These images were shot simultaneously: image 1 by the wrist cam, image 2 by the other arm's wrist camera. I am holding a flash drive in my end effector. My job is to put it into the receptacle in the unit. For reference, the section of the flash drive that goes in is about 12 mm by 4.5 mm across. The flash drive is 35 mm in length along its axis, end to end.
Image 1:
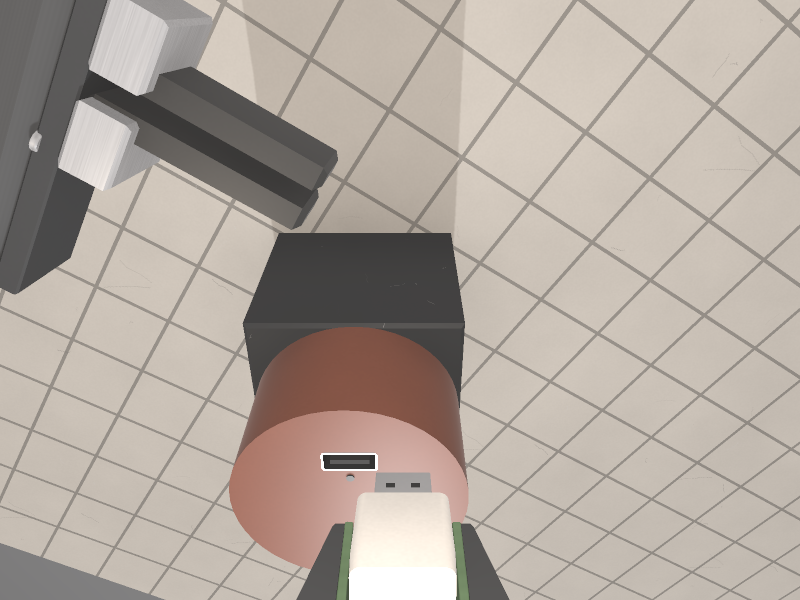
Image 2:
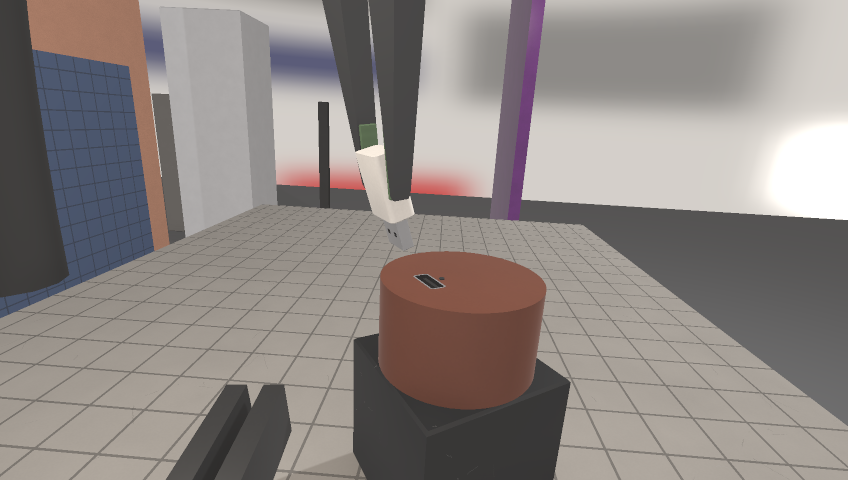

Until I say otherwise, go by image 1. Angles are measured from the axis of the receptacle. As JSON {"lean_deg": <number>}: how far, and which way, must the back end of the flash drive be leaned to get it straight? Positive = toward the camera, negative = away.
{"lean_deg": -18}
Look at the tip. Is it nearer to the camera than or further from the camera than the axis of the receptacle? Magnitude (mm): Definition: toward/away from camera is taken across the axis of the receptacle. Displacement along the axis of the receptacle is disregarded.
Nearer, 5.6 mm
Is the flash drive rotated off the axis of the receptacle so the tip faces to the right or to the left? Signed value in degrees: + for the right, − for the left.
1
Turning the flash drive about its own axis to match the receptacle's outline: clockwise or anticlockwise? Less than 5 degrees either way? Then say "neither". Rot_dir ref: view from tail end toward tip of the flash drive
neither
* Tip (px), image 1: (403, 481)
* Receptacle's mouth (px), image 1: (349, 461)
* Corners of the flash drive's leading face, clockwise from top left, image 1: (376, 471), (430, 471), (430, 490), (376, 490)
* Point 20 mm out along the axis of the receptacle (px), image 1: (342, 532)
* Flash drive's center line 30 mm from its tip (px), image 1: (402, 570)
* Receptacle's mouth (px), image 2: (429, 281)
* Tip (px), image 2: (401, 244)
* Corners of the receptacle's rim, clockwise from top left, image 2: (414, 276), (426, 274), (444, 286), (432, 288)
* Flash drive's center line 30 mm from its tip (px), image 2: (379, 165)
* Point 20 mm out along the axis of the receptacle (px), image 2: (432, 226)
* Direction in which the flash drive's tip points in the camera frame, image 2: [0.22, 0.88, 0.42]
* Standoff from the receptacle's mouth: 10.4 mm
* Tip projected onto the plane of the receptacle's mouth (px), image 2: (400, 270)
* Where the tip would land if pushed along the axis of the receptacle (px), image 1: (403, 447)
